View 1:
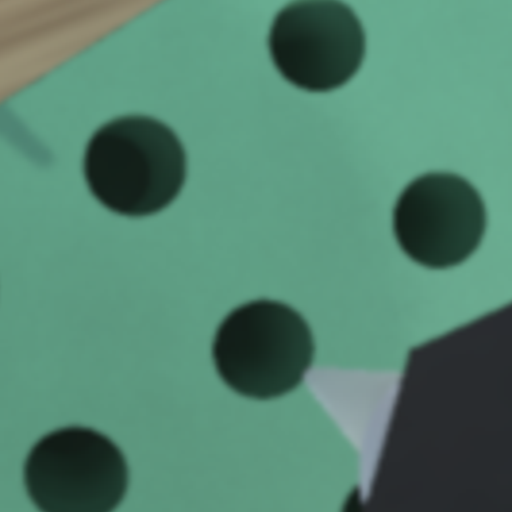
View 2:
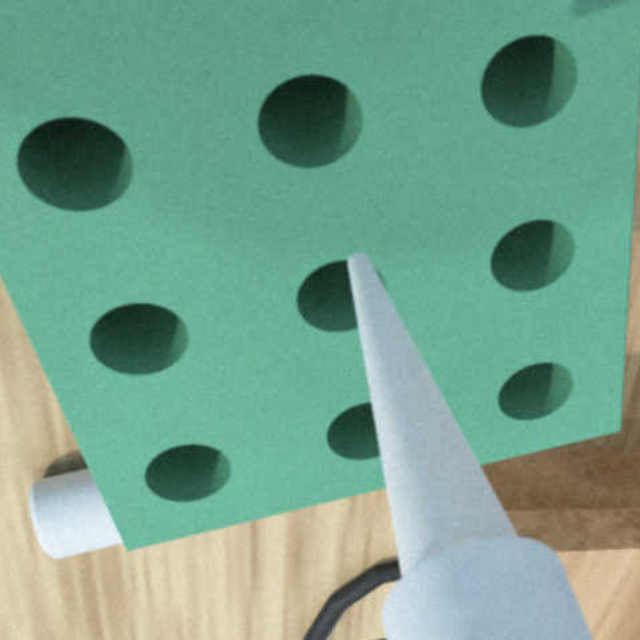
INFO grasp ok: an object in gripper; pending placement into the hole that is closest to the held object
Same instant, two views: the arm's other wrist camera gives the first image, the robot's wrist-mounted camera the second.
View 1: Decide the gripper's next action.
It's lined up and straight, so push it straight in.
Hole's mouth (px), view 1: (263, 349)
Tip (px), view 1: (315, 377)
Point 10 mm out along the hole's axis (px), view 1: (283, 360)
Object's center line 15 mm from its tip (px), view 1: (361, 402)
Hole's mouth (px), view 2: (310, 122)
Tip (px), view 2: (358, 261)
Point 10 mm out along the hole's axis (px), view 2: (329, 178)
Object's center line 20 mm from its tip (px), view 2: (410, 412)
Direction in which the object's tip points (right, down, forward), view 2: [-0.31, -0.73, 0.61]
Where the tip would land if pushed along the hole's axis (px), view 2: (311, 122)
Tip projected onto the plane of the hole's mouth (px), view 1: (263, 348)
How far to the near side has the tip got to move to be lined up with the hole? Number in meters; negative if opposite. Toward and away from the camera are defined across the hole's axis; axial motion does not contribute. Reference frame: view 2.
0.000
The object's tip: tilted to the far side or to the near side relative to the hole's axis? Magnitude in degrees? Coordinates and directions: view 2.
0°
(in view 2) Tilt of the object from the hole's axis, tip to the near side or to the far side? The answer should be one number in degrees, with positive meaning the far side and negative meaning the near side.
0
